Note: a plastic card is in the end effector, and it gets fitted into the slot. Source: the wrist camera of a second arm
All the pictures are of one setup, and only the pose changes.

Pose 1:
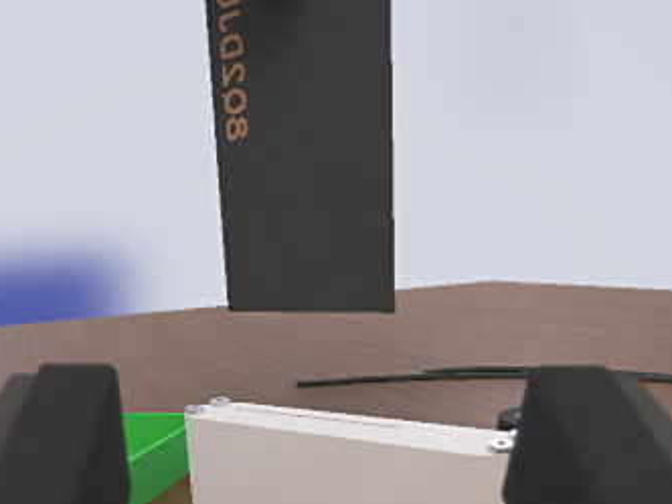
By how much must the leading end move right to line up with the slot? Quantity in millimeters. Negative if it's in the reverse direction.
0
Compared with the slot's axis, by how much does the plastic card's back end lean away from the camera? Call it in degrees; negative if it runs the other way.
0
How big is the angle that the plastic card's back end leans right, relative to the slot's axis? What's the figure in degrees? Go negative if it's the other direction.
0
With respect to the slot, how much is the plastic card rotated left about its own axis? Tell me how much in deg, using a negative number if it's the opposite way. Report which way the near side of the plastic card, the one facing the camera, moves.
0

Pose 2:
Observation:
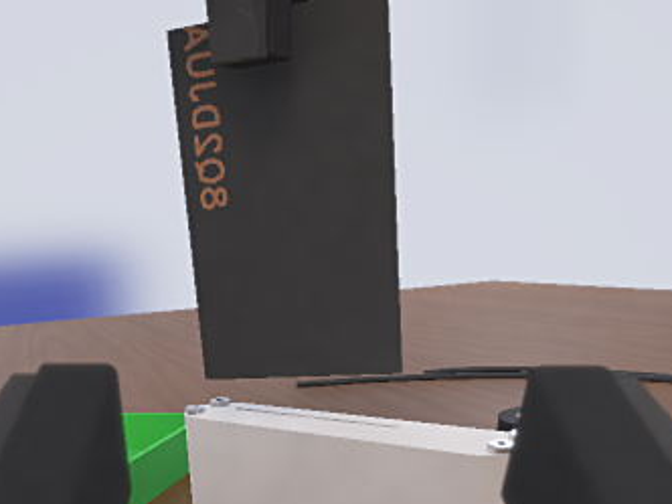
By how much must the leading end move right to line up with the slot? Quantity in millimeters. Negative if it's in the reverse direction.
2
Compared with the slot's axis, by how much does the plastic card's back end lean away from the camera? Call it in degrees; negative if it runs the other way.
0
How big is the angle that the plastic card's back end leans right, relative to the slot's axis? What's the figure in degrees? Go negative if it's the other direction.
-2
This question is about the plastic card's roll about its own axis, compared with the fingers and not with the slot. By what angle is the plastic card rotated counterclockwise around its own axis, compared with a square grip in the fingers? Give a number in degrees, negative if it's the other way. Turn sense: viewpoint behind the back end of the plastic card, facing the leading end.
20
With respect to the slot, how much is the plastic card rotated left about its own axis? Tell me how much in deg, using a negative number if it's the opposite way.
-22
